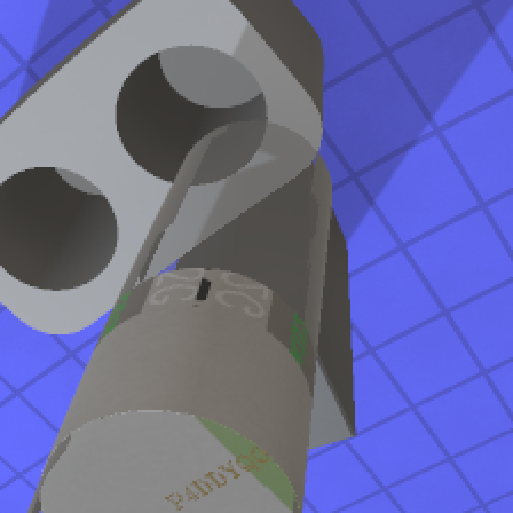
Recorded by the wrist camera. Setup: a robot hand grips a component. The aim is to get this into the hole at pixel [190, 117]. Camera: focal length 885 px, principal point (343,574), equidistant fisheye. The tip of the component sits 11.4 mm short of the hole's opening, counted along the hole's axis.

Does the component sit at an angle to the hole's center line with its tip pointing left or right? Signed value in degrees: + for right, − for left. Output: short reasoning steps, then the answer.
Tip at (255,190)
50 mm back along its center line: (212,341)
If it were straight, that would be at (230,340)
The difference has a component of 16.5 px left
At about 7.68 px/mm, that's 16.5 / 7.68 = 2.1 mm
Its tail end leans asin(2.1 / 50) = 2° that way, so its tip points right
Answer: 2
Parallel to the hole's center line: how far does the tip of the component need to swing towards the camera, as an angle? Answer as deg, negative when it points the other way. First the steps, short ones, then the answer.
If it were straight, the component would be seen about 23° from end-on
It's seen about 24° from end-on
Its tail end leans 24 - 23 = 1° farther from the camera, so its tip points closer to the camera
Answer: -1
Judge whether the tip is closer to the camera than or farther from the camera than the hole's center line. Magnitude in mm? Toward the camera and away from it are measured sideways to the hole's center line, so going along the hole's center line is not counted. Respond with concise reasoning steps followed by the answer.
Tip at (255,190), hole at (190,117)
Gap along the axis ≈ 11.4 mm
Pushed straight in, it lands at (259,167)
Its miss has a component of 31.7 px farther from the camera
Scale that way ≈ 4.95 px/mm
Offset = 31.7 / 4.95 = 6.4 mm
Answer: 6.4 mm farther
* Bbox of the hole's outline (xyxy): [115, 45, 267, 185]
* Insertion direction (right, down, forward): [-0.02, -0.74, 0.67]
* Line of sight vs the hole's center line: 20°
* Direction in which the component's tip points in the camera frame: [0.03, -0.74, 0.67]
